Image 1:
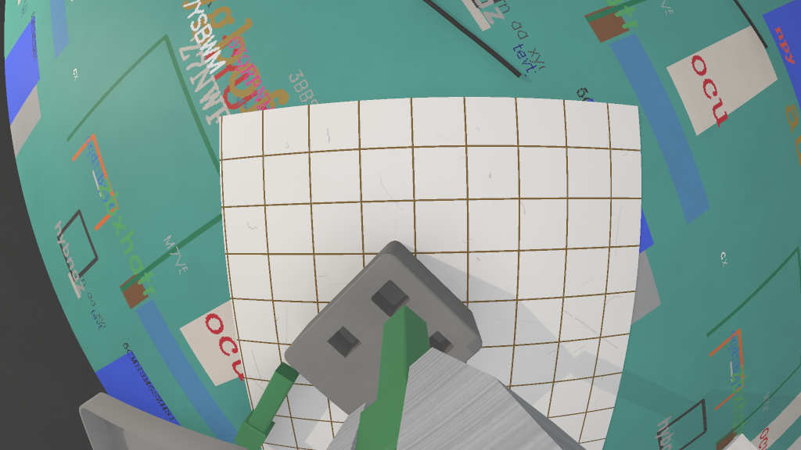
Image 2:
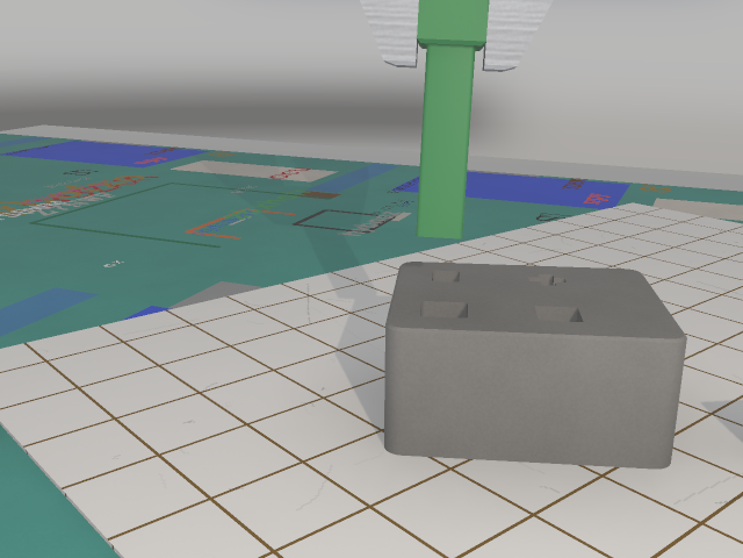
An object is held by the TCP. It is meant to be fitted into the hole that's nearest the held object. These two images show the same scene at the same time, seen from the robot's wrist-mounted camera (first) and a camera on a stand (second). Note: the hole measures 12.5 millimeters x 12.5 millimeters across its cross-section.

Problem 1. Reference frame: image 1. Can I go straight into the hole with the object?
No. Swing the object's back end 5 degrees left and 5 degrees towards the camera, pivoting on its leading end. Move the object 8 mm left and 3 mm towards the camera. Then push it straight in.
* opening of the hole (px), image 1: (390, 298)
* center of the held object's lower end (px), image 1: (405, 324)
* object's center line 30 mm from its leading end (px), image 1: (406, 370)
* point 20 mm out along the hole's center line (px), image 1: (385, 315)
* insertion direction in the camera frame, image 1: [0.07, -0.11, 0.99]
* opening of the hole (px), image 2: (444, 309)
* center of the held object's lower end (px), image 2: (439, 234)
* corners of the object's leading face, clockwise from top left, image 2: (417, 230), (461, 233), (462, 239), (415, 236)
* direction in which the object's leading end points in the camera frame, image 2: [-0.05, 0.98, 0.19]
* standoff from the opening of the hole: 18 mm
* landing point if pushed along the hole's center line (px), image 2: (437, 299)
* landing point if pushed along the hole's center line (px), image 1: (407, 308)

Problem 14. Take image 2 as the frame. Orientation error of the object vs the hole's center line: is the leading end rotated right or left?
left
